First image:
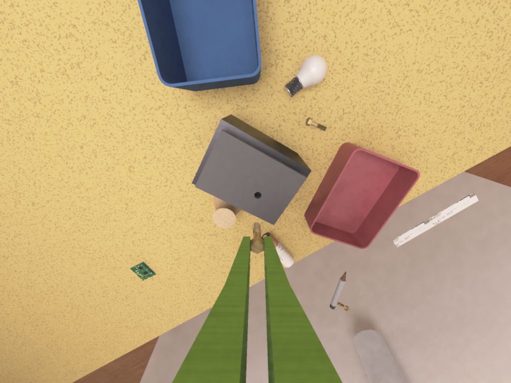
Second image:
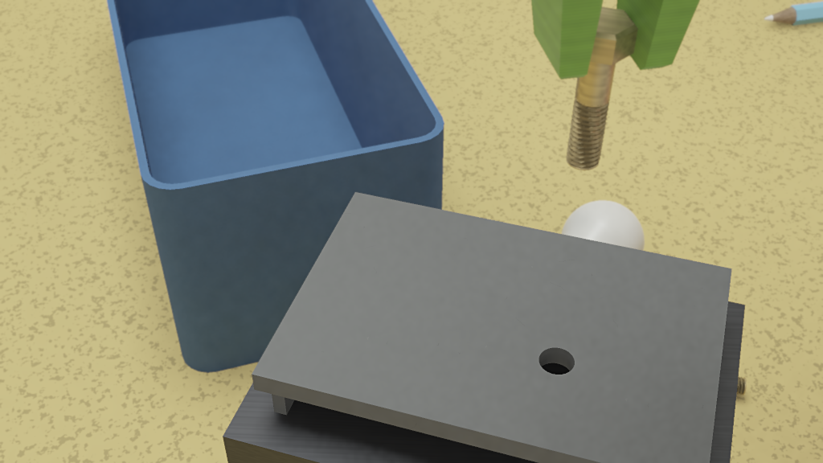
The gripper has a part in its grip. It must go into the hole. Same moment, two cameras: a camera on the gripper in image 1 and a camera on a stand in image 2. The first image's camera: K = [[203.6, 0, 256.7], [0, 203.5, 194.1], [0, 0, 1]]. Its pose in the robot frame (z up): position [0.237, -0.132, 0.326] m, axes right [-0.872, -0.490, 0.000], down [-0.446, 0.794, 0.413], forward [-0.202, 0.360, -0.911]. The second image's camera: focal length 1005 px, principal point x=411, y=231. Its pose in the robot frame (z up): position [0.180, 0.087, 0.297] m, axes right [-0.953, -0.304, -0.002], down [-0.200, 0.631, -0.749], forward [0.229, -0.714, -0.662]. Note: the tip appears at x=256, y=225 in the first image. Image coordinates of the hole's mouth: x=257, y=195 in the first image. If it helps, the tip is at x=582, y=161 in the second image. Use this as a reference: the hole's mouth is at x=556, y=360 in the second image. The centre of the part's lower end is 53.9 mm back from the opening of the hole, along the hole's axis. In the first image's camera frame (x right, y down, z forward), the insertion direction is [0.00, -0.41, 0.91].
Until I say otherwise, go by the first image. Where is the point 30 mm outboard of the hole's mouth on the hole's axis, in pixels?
x=257, y=209
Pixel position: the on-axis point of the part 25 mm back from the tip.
x=257, y=245
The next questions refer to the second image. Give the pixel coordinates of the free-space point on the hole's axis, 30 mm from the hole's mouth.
x=571, y=256
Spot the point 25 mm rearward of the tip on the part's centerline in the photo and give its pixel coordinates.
x=601, y=35
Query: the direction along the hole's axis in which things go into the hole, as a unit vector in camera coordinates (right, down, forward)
[0.00, 0.75, 0.66]
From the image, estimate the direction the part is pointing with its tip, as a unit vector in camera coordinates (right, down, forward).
[-0.01, 0.75, 0.66]
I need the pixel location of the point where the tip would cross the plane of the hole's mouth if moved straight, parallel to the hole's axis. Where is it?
x=554, y=365
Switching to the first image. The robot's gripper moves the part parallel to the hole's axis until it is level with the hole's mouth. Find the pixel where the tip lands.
x=256, y=196
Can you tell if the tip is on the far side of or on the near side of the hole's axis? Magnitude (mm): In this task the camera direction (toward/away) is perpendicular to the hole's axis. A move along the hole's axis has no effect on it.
far side, 1 mm
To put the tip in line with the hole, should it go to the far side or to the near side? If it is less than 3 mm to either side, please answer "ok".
ok
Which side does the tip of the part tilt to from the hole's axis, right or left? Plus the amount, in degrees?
left, 1°
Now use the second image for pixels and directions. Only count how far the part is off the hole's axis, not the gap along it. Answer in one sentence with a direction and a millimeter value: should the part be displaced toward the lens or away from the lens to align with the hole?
It should be displaced 1 mm away from the lens.
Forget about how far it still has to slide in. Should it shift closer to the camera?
No
